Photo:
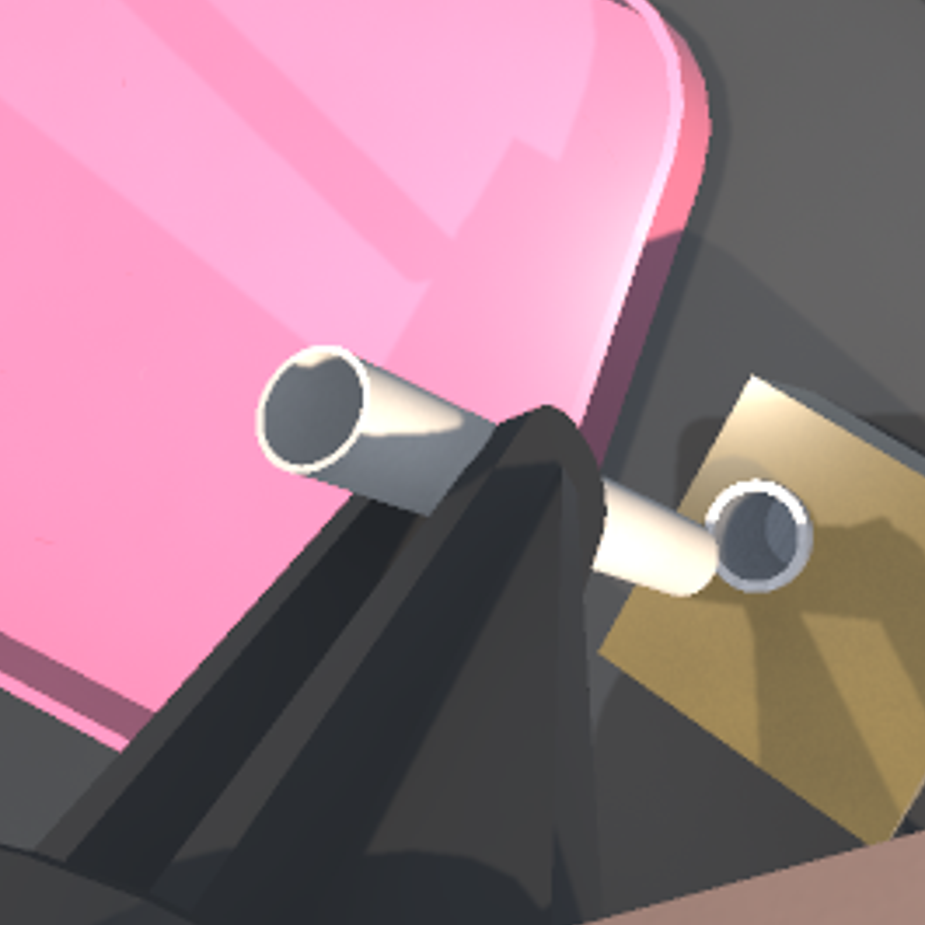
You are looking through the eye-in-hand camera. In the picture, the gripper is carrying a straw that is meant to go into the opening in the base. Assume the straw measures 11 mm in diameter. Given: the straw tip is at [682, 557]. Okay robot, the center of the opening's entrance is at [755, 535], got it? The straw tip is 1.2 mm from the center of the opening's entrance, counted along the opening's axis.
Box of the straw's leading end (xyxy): [648, 520, 717, 595]
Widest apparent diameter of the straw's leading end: 77 px
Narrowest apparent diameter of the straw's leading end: 69 px
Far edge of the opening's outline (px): [714, 543]
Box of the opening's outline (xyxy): [713, 491, 797, 581]
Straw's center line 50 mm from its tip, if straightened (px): [540, 584]
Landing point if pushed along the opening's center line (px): [685, 557]
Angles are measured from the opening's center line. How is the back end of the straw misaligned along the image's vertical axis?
Tilted up
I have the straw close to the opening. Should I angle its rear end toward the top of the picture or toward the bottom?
Bottom
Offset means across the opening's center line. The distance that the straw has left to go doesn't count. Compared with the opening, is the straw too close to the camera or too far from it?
Too far
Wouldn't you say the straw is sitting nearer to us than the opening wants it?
No
